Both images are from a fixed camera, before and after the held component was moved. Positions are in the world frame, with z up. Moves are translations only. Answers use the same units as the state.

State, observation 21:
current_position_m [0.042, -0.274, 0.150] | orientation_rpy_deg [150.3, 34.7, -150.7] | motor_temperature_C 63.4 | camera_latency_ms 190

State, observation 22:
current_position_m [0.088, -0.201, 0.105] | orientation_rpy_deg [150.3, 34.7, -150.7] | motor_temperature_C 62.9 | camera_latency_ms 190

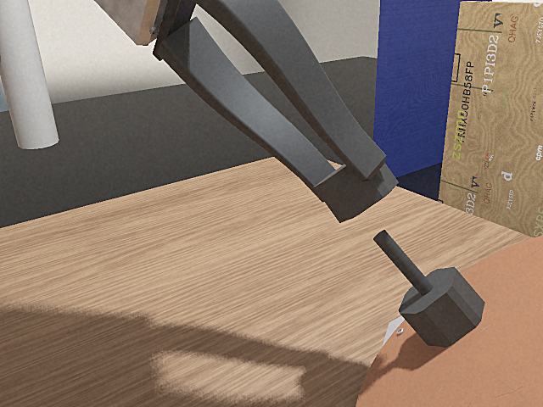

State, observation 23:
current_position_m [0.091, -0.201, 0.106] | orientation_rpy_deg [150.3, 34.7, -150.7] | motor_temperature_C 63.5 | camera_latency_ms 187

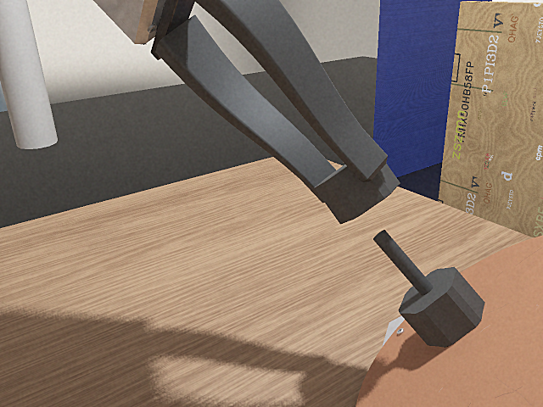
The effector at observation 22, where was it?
[0.088, -0.201, 0.105]
